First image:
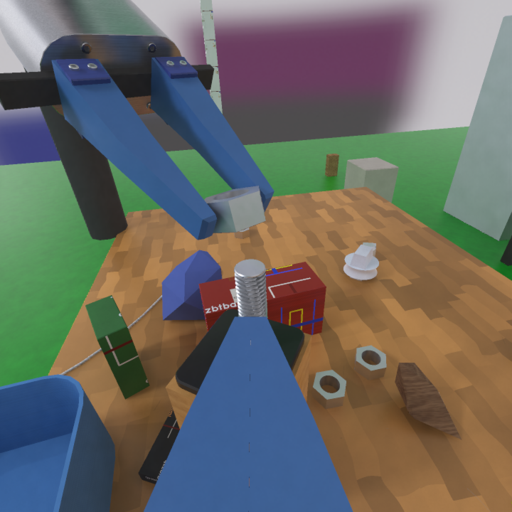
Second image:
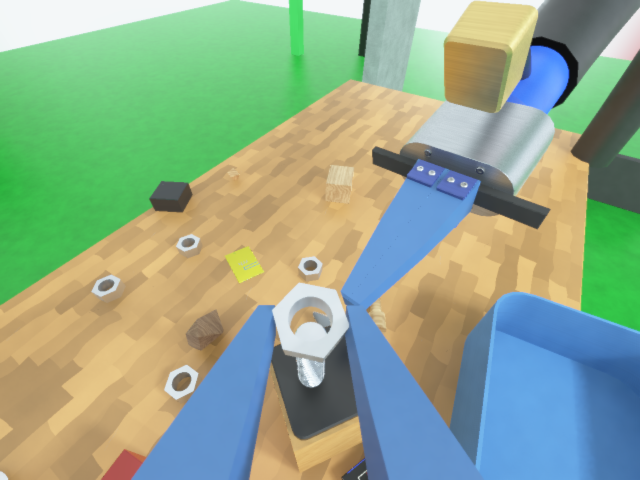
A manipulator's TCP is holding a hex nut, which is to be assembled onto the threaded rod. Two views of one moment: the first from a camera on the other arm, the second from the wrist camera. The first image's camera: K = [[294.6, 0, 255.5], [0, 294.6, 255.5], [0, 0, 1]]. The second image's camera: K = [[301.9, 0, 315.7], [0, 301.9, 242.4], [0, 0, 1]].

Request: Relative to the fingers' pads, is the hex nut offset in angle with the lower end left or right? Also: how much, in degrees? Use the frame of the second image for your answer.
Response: 0°
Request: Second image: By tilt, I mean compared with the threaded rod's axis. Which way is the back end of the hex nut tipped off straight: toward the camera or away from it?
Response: The back end is tipped toward the camera.
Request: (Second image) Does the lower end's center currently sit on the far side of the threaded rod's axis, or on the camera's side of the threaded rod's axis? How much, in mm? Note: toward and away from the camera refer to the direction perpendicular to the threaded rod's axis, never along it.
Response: 6.1 mm to the camera's side
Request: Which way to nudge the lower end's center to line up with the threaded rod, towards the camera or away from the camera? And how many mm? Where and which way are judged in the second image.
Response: 6.1 mm away
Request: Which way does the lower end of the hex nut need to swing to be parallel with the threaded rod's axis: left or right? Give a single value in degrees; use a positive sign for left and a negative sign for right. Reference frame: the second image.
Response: 0
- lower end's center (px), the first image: (238, 223)
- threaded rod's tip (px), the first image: (249, 267)
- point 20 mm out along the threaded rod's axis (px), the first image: (247, 230)
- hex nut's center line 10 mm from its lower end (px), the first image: (232, 202)
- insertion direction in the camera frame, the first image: [0.04, 0.85, 0.53]
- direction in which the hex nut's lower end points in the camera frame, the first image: [0.22, 0.91, 0.36]
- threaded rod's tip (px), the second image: (310, 336)
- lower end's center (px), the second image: (310, 326)
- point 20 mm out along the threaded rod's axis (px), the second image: (310, 315)
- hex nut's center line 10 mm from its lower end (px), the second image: (310, 320)
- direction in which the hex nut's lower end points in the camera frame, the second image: [-0.02, 0.47, 0.88]
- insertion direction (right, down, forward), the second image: [-0.01, 0.67, 0.74]
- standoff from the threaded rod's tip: 21.8 mm
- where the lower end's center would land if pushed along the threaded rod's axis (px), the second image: (310, 348)
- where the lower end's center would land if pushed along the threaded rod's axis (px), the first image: (241, 262)
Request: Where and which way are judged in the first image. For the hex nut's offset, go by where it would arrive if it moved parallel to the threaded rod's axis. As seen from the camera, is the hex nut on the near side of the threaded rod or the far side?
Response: far
